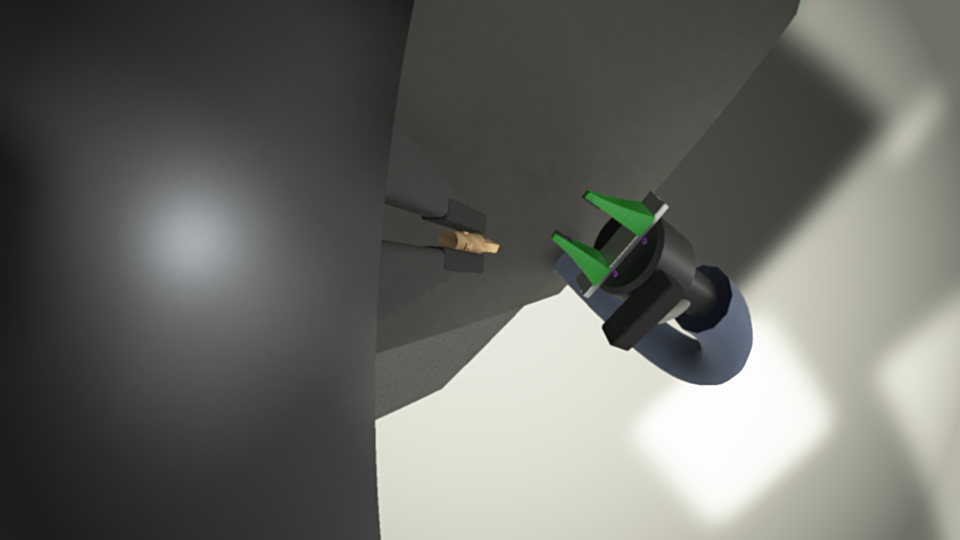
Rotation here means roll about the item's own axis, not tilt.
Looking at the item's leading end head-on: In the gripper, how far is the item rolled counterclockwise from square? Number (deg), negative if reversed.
+23

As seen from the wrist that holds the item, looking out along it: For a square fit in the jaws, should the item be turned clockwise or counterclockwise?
Counterclockwise
